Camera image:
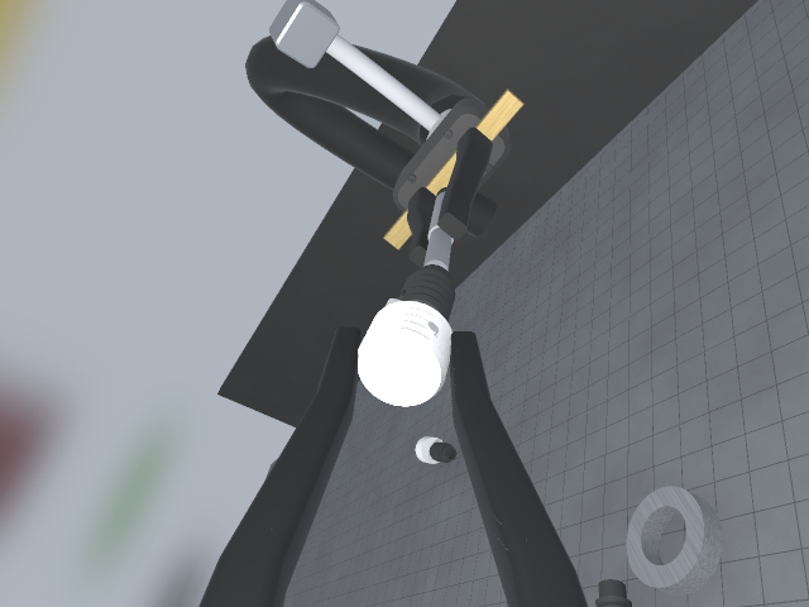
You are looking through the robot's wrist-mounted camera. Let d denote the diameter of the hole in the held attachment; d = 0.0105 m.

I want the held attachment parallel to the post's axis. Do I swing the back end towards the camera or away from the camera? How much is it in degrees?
towards, 3 degrees
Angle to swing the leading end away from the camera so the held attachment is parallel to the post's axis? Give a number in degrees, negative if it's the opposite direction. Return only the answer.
3
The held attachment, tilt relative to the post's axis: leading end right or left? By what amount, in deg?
right, 5 degrees
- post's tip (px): (435, 271)
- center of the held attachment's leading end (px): (433, 281)
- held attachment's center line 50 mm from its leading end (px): (406, 351)
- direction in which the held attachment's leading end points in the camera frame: [0.21, -0.47, 0.86]
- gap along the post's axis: 9.2 mm
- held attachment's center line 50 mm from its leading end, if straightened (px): (422, 347)
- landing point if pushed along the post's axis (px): (435, 271)
